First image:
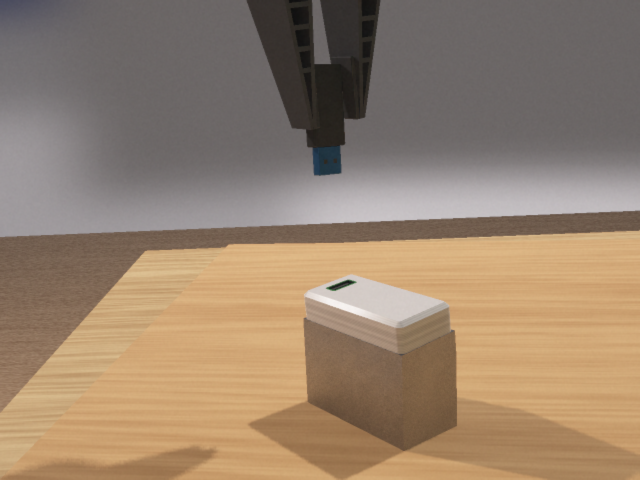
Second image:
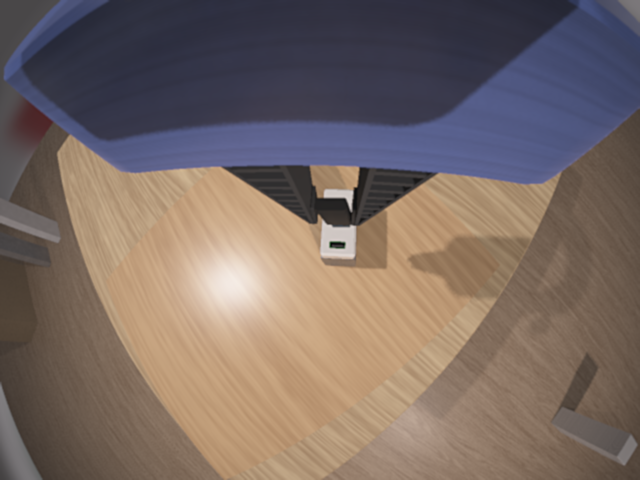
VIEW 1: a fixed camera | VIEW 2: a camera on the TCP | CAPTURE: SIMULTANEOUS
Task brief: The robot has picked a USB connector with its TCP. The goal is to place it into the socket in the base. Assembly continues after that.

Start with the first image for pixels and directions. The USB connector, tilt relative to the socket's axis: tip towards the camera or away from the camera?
towards

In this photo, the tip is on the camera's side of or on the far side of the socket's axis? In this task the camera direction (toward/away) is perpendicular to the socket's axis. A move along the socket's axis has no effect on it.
camera's side

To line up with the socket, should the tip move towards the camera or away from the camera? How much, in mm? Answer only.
away, 4 mm

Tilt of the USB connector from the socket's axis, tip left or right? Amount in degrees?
left, 3 degrees

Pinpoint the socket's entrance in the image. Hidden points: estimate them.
(341, 285)

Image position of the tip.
(327, 174)

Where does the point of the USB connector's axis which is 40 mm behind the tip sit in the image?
(322, 79)

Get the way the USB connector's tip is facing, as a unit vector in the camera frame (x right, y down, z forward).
[0.05, 0.99, 0.14]

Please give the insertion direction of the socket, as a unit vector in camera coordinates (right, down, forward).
[0.11, 0.95, 0.28]

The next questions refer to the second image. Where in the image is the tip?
(341, 224)

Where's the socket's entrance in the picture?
(337, 244)

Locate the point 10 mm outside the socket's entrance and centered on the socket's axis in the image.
(337, 242)

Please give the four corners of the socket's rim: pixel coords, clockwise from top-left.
(330, 241), (344, 242), (344, 248), (329, 247)

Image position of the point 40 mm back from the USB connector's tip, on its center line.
(332, 207)

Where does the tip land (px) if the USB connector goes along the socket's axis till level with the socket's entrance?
(340, 242)

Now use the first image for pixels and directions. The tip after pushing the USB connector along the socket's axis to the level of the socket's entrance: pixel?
(339, 288)
